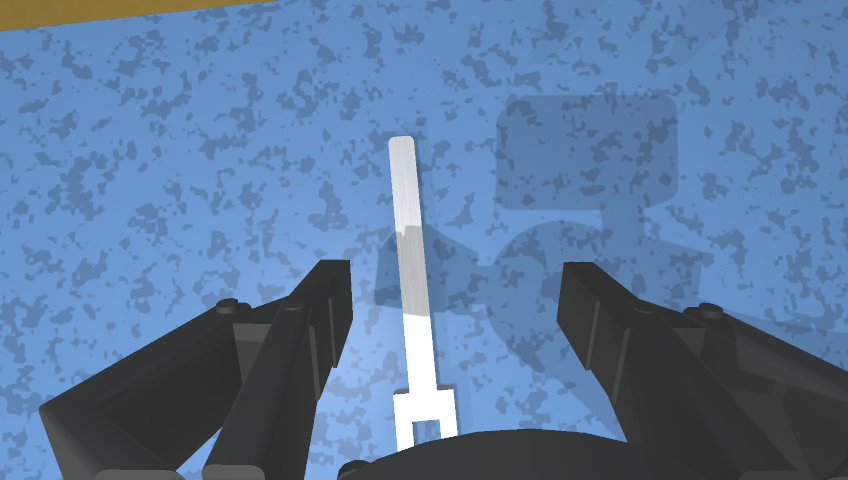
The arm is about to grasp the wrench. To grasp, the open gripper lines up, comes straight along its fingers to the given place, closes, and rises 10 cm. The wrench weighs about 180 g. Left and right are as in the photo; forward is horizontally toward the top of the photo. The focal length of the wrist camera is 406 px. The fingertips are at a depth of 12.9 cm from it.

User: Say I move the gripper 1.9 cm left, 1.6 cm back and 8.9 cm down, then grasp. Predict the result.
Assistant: It's held firmly, and lifts cleanly.

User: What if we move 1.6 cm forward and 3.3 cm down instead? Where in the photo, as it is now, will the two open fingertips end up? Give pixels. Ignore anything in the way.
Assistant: [367, 248] and [530, 250]

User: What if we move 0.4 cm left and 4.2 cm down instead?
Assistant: [360, 288] and [517, 290]
